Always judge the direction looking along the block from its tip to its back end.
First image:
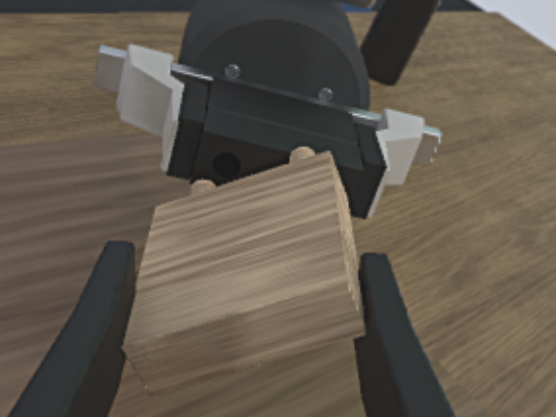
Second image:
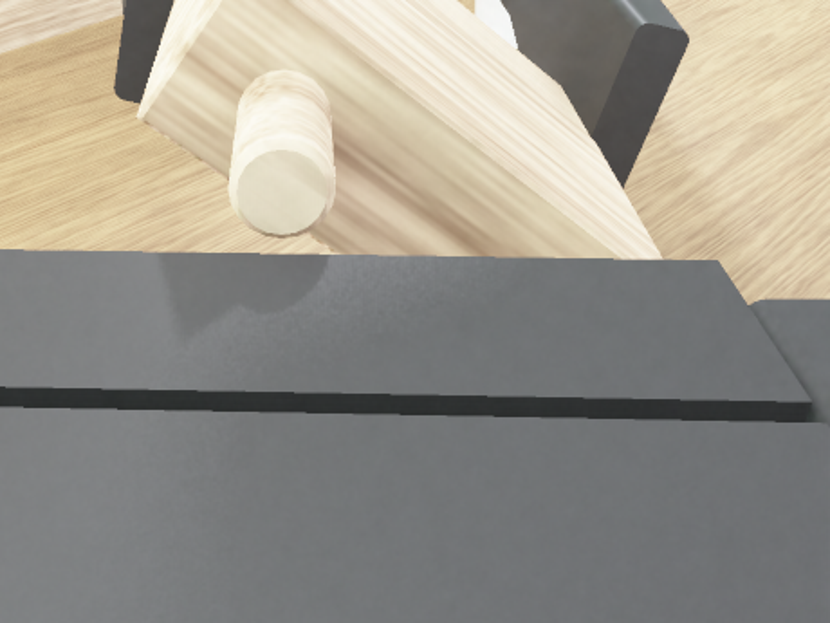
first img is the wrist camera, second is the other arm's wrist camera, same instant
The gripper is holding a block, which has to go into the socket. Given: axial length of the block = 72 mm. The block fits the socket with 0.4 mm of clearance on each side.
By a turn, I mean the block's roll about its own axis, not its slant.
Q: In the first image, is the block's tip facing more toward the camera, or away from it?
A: away
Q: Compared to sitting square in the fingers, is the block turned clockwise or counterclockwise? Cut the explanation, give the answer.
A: clockwise
